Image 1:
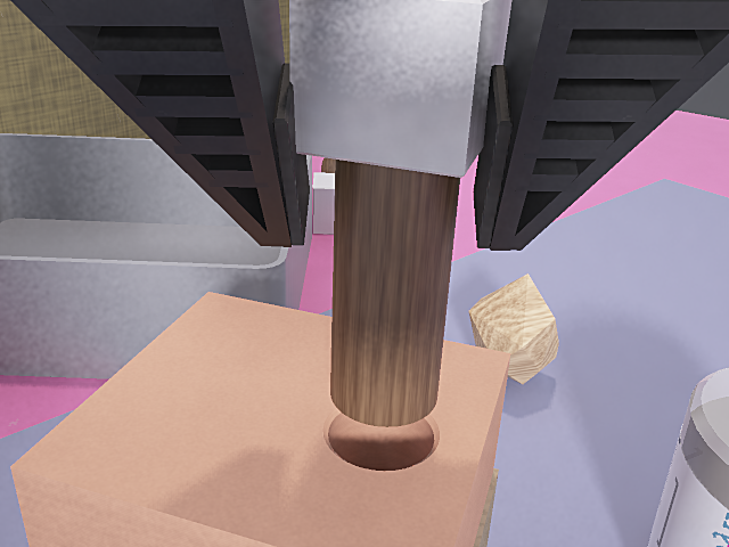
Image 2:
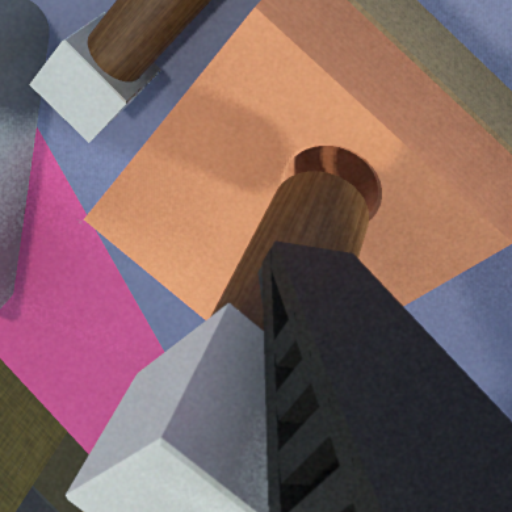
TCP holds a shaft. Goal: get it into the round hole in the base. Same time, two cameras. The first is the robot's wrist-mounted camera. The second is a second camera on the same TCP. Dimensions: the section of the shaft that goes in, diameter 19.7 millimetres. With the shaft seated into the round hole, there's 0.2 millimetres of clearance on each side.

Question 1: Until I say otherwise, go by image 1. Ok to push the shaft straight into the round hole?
Yes. It's lined up and straight, so push it straight in.
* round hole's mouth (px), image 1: (381, 430)
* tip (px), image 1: (383, 392)
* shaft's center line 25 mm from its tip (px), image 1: (391, 271)
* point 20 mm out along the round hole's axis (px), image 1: (386, 340)
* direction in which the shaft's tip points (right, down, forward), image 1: [-0.04, 0.89, 0.46]
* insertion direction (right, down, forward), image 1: [-0.04, 0.89, 0.45]
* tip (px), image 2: (319, 213)
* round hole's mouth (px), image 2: (329, 189)
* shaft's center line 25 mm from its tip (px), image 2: (286, 293)
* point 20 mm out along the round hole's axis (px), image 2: (305, 245)
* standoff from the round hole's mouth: 8.9 mm
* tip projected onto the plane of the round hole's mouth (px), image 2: (329, 189)
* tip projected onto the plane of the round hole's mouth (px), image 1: (381, 431)
